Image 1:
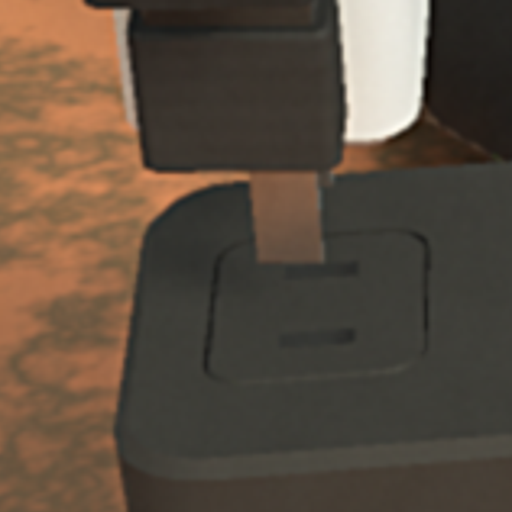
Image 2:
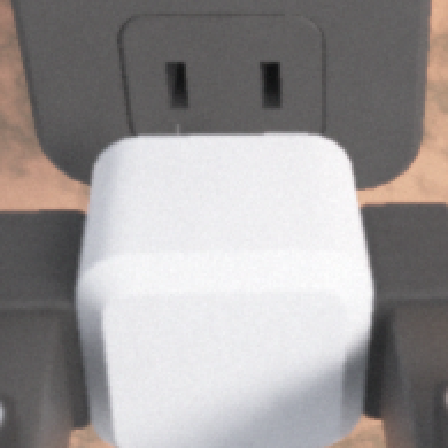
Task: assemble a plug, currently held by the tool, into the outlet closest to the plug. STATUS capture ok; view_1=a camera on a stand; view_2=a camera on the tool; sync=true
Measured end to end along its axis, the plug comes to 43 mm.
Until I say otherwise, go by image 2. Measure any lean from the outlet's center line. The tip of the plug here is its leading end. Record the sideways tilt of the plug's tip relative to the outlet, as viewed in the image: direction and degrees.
Left, 5°
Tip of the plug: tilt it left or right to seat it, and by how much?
Right by 5°
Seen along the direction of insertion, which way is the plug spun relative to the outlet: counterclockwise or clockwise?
It's spun clockwise.
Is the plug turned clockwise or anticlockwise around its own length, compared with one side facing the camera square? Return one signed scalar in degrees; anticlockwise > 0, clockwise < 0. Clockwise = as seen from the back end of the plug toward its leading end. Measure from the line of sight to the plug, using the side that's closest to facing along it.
0
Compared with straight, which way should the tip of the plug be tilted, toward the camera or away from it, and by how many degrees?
Toward the camera, 3°
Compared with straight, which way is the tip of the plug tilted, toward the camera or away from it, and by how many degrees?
Away from the camera, 3°
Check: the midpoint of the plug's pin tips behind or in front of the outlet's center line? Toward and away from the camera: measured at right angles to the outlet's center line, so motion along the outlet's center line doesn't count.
Behind
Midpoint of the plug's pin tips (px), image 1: (296, 222)
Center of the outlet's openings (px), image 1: (318, 304)
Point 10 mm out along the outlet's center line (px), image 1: (307, 222)
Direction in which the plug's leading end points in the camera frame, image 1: [-0.07, 0.79, 0.60]
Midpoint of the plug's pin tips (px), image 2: (222, 137)
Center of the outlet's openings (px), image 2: (224, 85)
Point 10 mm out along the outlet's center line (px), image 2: (217, 128)
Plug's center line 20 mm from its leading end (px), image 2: (224, 233)
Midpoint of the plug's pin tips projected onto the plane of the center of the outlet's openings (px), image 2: (228, 92)
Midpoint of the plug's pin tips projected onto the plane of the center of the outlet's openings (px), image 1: (308, 307)
